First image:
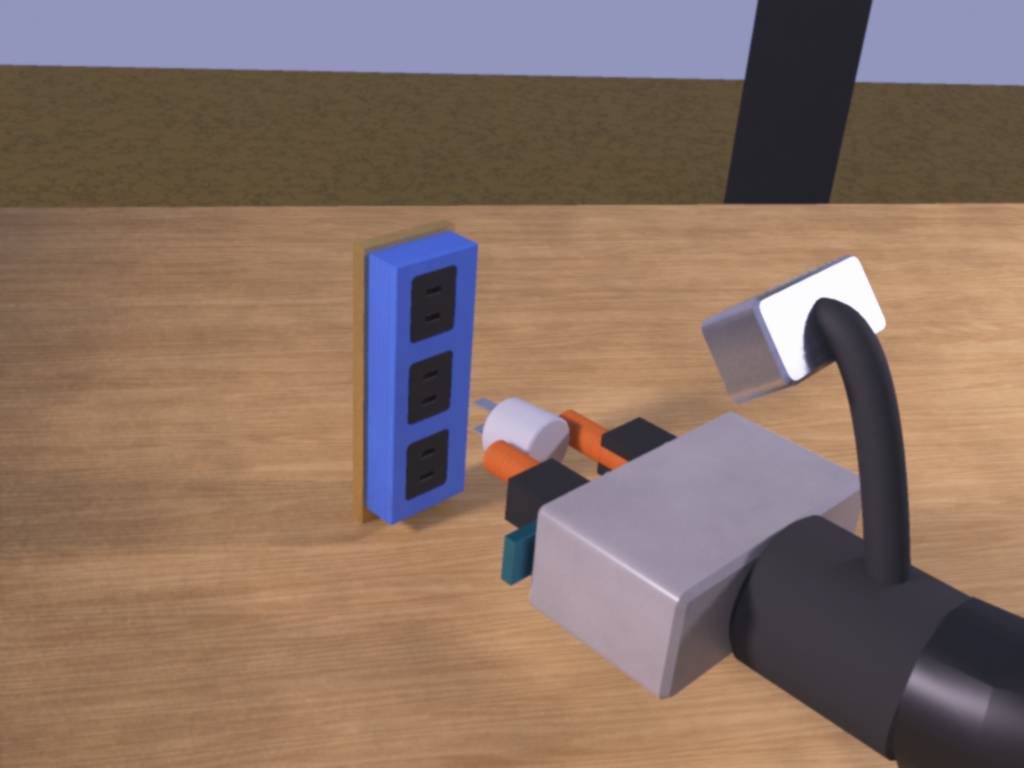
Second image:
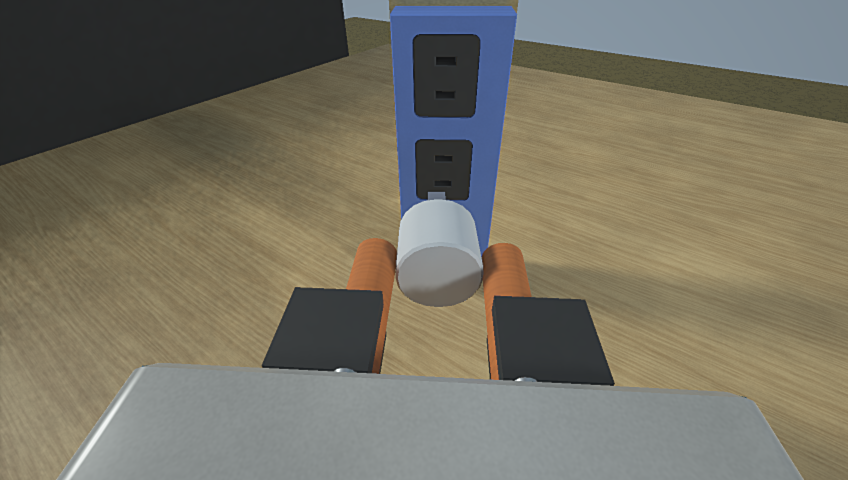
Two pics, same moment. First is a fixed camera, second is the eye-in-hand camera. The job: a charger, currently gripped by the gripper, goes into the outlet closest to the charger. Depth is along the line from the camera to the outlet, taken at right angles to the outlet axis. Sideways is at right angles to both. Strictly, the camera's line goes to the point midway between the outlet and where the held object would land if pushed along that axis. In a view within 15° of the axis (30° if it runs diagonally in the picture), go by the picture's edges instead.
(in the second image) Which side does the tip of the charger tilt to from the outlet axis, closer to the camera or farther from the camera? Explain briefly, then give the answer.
If it were straight, the charger would be seen about 35° from end-on
It's seen about 32° from end-on
Its back end leans 35 - 32 = 3° closer to the camera, so its tip points farther from the camera
Answer: farther
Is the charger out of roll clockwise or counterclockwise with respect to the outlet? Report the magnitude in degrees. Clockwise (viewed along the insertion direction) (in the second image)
1° clockwise
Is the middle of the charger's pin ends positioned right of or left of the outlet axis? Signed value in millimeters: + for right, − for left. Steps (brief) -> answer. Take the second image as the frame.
Tip at (436, 207), outlet at (443, 171)
Gap along the axis ≈ 33.1 mm
Pushed straight in, it lands at (438, 166)
Its miss has a component of 5.0 px left
Scale that way ≈ 2.2 px/mm
Offset = 5.0 / 2.2 = 2.3 mm
Answer: -2.3
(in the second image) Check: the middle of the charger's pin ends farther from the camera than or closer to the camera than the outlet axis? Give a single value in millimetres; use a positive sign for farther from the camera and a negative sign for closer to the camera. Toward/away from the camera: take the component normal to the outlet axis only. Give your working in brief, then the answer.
The second image: tip at (436, 207), outlet at (443, 171)
The first image: tip at (477, 414), outlet at (430, 387)
Let g be the gap along the axis, d the offset away from the second image's camera, and s the offset to the right in the second image
s ≈ -2.3 mm
In the second image it looks 13.8 mm out along the axis: 0.49 g + 0.87 d + 0.01 s = 13.8
In the first image it looks 22.8 mm out along the axis: 0.76 g + 0.41 d + 0.51 s = 22.8
Solving: g = 33.0 mm, d = -2.7 mm
Answer: -2.7
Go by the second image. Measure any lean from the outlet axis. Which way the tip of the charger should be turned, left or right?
It should be turned to the right.
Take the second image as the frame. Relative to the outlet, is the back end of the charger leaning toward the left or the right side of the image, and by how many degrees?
Toward the right side, 3 degrees
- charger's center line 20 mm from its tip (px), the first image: (511, 431)
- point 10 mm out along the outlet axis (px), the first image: (445, 396)
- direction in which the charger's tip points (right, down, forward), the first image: [-0.74, -0.33, 0.59]
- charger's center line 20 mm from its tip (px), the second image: (437, 238)
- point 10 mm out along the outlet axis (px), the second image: (442, 183)
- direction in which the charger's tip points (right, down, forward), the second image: [0.00, -0.60, 0.80]
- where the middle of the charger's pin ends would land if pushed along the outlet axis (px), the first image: (426, 383)
